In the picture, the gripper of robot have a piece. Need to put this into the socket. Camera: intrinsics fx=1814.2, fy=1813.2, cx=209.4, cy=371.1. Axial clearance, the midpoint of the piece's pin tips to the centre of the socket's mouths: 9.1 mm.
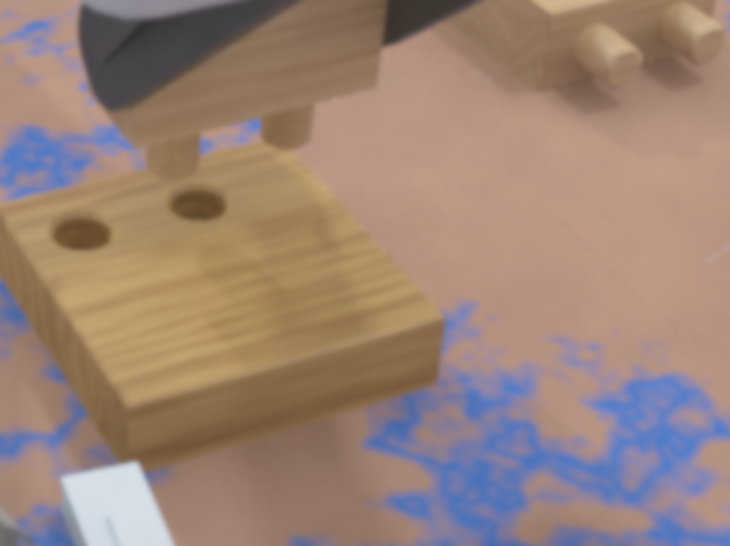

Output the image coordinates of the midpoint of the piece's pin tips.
(229, 151)
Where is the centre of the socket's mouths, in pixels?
(141, 216)
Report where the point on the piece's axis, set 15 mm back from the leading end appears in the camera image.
(233, 73)
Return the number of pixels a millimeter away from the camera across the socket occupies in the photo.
3.5
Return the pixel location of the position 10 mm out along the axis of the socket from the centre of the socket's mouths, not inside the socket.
(141, 165)
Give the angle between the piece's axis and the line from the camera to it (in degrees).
55.6 deg
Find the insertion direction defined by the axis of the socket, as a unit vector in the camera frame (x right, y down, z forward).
[-0.03, 0.77, 0.64]
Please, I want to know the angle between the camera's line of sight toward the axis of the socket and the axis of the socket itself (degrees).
55.0 deg
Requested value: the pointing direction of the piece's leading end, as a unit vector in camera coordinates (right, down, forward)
[-0.04, 0.75, 0.66]
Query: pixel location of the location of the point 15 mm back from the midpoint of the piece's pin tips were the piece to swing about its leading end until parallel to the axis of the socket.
(233, 72)
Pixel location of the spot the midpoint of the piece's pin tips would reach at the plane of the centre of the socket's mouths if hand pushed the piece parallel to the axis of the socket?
(227, 197)
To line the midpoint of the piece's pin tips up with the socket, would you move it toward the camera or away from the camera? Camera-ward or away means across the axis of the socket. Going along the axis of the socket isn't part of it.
Toward
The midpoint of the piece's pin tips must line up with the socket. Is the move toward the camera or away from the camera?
Toward
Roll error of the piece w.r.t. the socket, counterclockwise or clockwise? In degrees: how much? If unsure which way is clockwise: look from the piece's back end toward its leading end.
Counterclockwise, 1.4 deg
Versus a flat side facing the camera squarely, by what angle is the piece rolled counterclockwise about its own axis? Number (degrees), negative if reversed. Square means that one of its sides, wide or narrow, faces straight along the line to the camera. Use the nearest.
29.2
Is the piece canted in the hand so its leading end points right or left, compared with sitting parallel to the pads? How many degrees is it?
Right, 0.4 deg
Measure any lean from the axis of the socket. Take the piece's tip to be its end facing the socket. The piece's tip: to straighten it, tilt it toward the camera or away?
Toward, by 1.5°.
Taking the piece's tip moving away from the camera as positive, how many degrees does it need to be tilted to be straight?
-1.5°
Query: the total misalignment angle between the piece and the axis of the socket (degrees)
1.6 deg
